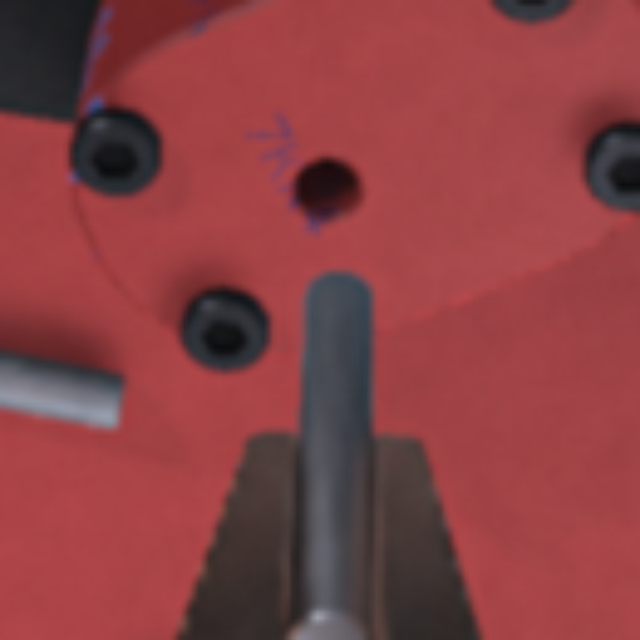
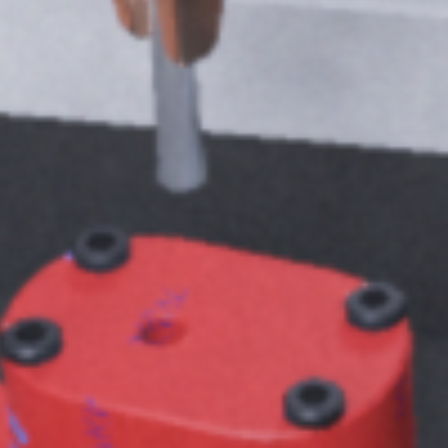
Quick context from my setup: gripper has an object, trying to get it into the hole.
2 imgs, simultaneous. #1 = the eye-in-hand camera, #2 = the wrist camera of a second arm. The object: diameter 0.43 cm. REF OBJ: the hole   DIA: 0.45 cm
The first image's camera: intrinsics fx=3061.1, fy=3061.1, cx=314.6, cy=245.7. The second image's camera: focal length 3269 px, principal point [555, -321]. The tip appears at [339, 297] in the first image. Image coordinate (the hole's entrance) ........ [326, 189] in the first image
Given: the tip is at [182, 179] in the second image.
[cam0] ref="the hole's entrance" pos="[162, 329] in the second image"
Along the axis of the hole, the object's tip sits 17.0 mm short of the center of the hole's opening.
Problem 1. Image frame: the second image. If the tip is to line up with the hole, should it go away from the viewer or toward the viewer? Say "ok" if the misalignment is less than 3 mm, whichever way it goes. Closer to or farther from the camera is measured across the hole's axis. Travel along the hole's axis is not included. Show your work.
The second image: tip at [182, 179], hole at [162, 329]
The first image: tip at [339, 297], hole at [326, 189]
Let g be the gap along the axis, d the offset away from the second image's camera, and s the offset to the right in the second image
s ≈ 2.9 mm
In the second image it looks 13.9 mm out along the axis: 0.79 g + 0.61 d = 13.9
In the first image it looks 6.5 mm out along the axis: 0.52 g - 0.49 d - 0.7 s = 6.5
Solving: g = 17.1 mm, d = 0.7 mm
Answer: ok

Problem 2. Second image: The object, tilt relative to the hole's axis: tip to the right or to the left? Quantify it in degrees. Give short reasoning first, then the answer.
Tip at [182, 179]
10 mm back along its center line: [176, 92]
If it were straight, that would be at [176, 92]
The difference has a component of 0.0 px to the right
At about 10.65 px/mm, that's 0.0 / 10.65 = 0.0 mm
Its rear end leans asin(0.0 / 10) = 0° that way
Answer: 0 degrees

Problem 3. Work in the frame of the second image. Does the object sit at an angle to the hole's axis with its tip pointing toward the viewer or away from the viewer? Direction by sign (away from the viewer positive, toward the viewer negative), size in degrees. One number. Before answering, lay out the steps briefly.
If it were straight, the object would be seen about 55° from end-on
It's seen about 55° from end-on
Its rear end leans 55 - 55 = 0°
Answer: 0
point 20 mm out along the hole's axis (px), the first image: [320, 362]
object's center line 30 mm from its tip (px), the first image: [330, 612]
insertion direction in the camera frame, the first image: [0.02, -0.54, 0.84]
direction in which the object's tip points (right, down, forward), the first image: [0.02, -0.54, 0.84]
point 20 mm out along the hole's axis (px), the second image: [150, 161]
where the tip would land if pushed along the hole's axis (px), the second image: [192, 322]
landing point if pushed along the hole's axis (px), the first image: [342, 153]
